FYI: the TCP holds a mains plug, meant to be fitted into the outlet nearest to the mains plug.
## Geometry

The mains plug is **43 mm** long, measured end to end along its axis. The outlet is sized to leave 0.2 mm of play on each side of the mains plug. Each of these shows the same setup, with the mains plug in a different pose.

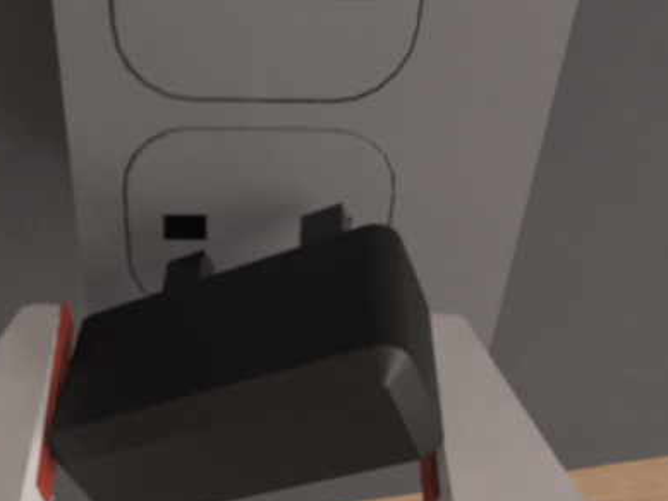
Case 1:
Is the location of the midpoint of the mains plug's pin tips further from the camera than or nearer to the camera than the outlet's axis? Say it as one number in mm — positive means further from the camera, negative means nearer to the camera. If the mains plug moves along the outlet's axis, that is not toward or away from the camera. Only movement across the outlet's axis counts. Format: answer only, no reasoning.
-0.1
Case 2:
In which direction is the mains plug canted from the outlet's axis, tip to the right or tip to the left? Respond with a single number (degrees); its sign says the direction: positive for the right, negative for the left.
3
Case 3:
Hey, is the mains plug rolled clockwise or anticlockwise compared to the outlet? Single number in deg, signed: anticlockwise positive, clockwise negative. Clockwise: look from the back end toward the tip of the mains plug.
25
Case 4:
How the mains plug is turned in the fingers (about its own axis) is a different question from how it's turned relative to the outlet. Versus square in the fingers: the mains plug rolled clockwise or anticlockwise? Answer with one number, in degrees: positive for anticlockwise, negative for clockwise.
26
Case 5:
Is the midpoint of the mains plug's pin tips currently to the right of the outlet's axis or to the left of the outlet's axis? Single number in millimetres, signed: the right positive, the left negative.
0.1
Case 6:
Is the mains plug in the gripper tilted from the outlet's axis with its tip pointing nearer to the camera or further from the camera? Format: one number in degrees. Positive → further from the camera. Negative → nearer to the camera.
-6
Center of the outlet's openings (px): (256, 228)
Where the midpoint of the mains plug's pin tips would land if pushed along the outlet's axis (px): (256, 228)
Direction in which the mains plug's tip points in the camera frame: [0.10, -0.72, 0.69]
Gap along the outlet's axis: 3.9 mm

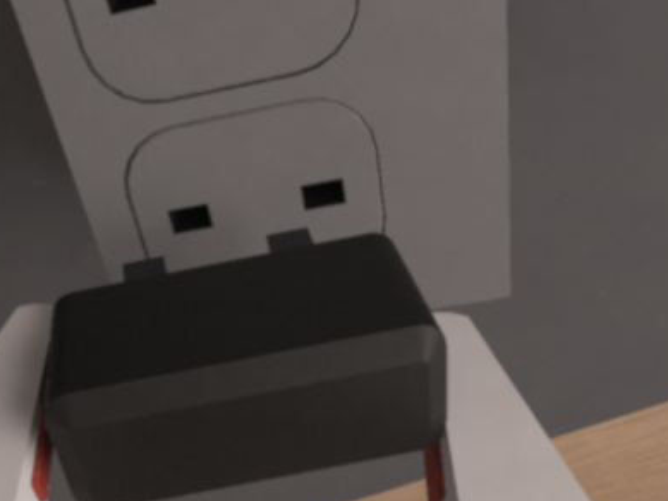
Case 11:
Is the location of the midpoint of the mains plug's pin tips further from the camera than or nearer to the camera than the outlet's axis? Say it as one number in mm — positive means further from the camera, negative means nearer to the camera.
1.0
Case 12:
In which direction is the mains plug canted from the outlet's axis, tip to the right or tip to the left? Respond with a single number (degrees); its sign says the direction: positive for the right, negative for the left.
-8
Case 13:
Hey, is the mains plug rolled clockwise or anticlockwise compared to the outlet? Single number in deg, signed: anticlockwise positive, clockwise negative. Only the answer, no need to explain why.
-3
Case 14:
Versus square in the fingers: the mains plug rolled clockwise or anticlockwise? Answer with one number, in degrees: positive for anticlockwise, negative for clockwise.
10
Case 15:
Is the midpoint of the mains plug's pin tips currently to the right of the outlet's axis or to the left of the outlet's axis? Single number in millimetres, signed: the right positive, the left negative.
-5.9
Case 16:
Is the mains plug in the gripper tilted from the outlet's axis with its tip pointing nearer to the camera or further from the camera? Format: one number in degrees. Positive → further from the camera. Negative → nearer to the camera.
3
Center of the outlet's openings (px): (256, 207)
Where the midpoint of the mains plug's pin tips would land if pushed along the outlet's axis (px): (219, 211)
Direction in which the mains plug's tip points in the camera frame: [-0.09, -0.61, 0.79]
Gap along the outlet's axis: 13.5 mm

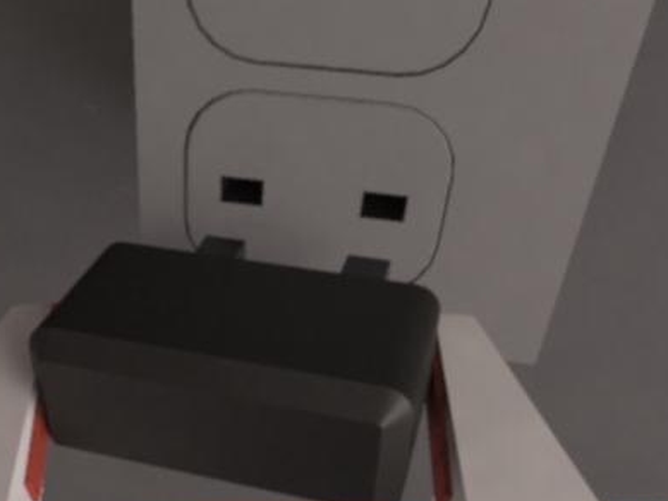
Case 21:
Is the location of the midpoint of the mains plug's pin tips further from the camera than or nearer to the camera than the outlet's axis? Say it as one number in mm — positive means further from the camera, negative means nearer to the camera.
5.4
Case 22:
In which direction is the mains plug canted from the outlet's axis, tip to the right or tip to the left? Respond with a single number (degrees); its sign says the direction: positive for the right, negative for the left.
8
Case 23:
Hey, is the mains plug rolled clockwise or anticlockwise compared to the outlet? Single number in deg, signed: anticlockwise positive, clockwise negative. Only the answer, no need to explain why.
3
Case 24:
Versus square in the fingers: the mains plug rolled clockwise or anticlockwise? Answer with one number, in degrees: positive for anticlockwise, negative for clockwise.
1
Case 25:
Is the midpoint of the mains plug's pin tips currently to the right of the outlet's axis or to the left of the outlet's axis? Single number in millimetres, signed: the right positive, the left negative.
-0.3
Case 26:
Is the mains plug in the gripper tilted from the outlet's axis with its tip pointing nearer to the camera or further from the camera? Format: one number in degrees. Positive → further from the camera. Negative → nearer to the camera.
1
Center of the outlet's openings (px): (311, 199)
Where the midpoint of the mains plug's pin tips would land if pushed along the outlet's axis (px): (303, 228)
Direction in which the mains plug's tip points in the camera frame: [0.33, -0.59, 0.74]
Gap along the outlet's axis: 8.9 mm

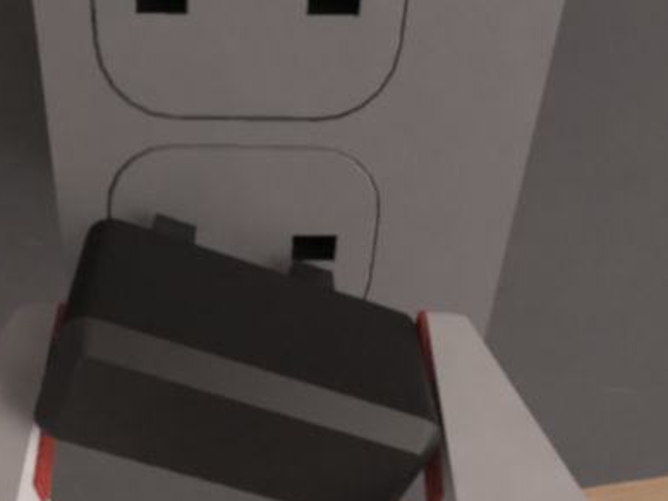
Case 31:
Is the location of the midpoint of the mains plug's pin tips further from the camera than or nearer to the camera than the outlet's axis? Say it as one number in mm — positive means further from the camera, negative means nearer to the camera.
0.1
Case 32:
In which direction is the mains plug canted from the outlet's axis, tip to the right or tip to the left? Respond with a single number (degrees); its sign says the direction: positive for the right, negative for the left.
0
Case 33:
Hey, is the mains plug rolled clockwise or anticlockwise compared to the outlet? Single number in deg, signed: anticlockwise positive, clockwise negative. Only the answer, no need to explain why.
-20
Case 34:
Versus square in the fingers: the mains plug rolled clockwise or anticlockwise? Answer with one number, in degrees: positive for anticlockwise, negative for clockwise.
-20
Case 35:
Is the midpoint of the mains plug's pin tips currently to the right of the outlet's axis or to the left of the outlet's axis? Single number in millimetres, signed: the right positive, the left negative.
0.0
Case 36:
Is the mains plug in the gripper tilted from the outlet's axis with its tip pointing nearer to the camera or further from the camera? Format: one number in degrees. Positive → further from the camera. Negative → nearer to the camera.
-1
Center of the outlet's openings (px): (241, 246)
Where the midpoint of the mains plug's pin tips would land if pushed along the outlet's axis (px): (241, 247)
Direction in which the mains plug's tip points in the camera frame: [0.04, -0.64, 0.77]
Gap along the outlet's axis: 1.4 mm
